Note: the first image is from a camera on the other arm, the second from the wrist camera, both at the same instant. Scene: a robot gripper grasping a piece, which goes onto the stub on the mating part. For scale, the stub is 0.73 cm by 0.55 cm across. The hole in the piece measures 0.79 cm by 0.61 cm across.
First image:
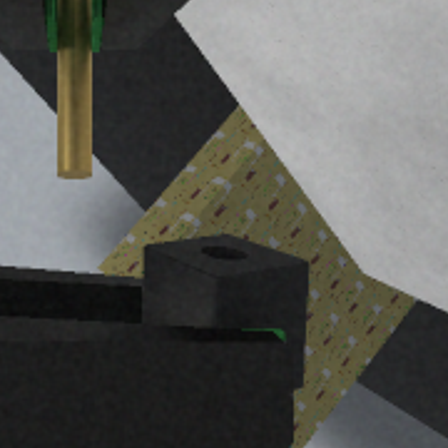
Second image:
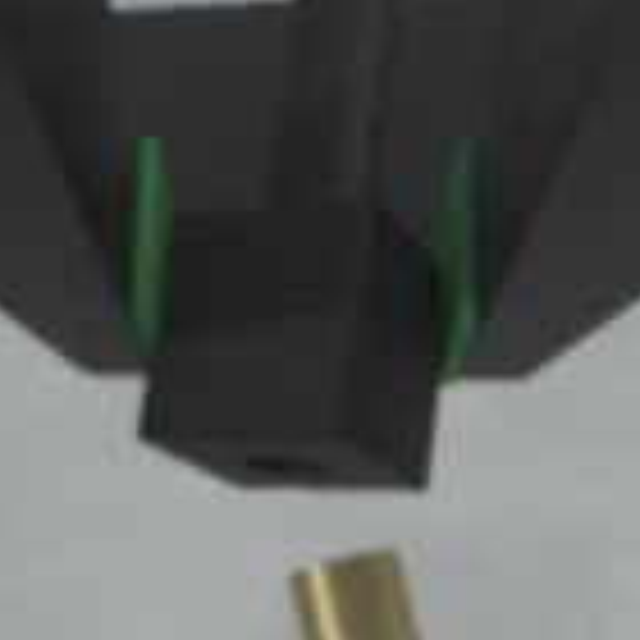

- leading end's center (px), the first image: (223, 252)
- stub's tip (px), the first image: (74, 174)
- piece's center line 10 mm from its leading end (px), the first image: (221, 317)
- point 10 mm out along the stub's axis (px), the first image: (74, 239)
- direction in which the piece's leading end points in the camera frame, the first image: [0.01, -0.99, -0.13]
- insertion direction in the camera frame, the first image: [0.00, -0.97, 0.22]
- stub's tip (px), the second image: (342, 564)
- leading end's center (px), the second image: (285, 466)
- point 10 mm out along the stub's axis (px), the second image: (307, 416)
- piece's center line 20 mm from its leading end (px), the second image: (316, 236)
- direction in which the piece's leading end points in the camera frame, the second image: [-0.13, 0.97, -0.19]
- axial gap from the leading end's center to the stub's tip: 12 mm
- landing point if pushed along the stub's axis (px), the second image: (319, 610)
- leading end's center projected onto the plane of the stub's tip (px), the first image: (220, 173)
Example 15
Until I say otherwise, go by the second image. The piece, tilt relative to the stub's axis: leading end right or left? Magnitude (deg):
20° left
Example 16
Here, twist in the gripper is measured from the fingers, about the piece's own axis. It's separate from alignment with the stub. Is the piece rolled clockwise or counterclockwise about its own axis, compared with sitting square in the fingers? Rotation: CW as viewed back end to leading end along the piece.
clockwise
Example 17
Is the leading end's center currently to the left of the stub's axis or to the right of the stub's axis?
left
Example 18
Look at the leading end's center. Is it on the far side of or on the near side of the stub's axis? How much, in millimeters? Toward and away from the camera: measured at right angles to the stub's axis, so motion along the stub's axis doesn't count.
22 mm to the far side
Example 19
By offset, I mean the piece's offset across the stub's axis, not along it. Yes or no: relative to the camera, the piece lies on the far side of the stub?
Yes
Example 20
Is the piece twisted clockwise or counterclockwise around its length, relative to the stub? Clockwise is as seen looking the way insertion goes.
clockwise
